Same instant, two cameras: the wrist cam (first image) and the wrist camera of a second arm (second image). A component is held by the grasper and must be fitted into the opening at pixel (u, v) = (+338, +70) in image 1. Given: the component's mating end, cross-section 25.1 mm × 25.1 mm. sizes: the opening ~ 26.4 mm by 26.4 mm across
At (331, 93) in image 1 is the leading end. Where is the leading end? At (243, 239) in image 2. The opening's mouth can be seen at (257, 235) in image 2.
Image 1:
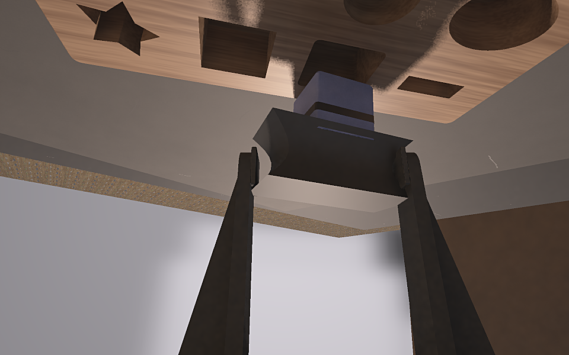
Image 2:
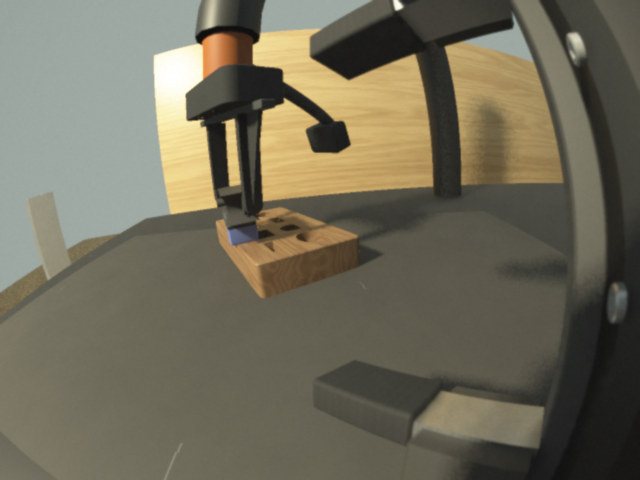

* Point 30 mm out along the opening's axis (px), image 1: (339, 141)
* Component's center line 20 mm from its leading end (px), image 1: (330, 136)
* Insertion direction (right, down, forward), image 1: [0.05, -0.94, 0.33]
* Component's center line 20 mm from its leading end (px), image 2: (239, 217)
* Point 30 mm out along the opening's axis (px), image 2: (253, 203)
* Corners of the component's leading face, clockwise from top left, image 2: (229, 238), (254, 232), (258, 239), (231, 245)
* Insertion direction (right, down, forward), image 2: [0.08, 0.94, 0.32]
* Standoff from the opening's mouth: 0.4 mm
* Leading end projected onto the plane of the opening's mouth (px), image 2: (243, 239)
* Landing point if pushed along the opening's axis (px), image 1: (331, 93)

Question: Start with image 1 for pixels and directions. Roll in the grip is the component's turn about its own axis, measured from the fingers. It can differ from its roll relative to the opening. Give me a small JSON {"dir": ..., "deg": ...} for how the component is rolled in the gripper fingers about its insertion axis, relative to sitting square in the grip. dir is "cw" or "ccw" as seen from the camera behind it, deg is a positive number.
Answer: {"dir": "cw", "deg": 20}

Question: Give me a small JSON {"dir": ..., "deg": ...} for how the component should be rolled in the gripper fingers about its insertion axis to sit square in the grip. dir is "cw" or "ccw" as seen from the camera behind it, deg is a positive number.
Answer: {"dir": "ccw", "deg": 20}

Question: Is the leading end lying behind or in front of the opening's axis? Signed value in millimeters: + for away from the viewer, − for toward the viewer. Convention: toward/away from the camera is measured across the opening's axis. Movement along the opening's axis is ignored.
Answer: 14.4

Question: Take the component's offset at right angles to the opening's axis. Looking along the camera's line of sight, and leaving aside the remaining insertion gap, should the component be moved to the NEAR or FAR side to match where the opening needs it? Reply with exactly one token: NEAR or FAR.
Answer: NEAR

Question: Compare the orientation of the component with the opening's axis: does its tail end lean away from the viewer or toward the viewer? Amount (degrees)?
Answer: 1° away

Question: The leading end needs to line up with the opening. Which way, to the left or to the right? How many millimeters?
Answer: 2.9 mm right

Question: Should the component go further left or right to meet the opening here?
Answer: right

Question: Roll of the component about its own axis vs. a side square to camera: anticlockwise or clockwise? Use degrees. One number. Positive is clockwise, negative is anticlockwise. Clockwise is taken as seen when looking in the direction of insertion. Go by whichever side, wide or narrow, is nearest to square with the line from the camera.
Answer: 27

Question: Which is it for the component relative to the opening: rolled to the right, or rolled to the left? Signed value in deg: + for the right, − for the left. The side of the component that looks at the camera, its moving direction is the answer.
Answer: 8

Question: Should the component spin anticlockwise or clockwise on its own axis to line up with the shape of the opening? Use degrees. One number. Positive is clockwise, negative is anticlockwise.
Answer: -8

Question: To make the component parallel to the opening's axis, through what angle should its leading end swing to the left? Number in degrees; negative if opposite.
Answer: 0

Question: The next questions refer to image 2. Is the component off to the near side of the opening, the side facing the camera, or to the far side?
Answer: near

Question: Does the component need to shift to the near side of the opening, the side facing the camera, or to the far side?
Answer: far

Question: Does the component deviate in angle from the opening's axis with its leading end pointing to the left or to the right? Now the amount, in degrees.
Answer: 1° right
